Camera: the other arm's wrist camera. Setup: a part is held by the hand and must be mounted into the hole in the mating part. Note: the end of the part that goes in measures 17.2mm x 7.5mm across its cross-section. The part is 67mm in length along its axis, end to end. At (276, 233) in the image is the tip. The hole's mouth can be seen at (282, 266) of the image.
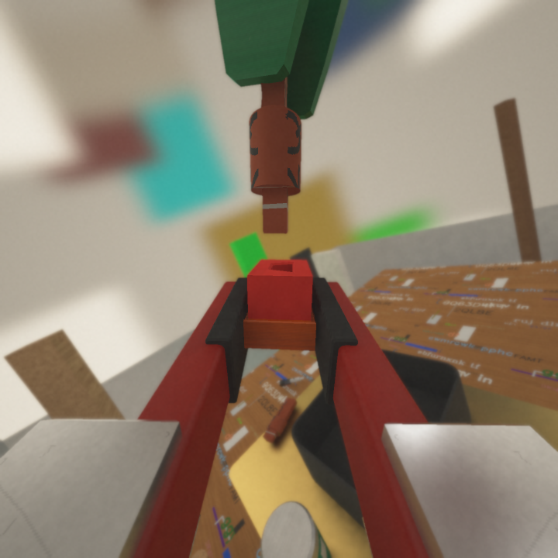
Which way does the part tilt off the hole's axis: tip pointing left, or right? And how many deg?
0 degrees
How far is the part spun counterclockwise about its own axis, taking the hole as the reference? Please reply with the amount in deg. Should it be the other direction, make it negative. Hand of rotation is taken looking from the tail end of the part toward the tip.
0
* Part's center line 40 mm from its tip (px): (275, 95)
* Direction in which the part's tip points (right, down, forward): [0.00, 0.98, 0.21]
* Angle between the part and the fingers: 7 degrees
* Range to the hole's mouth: 8.0 cm
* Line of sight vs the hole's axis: 79 degrees
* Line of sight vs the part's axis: 89 degrees
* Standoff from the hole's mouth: 12.0 mm
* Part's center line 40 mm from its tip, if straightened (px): (276, 93)
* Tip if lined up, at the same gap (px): (282, 232)
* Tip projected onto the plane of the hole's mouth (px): (276, 268)
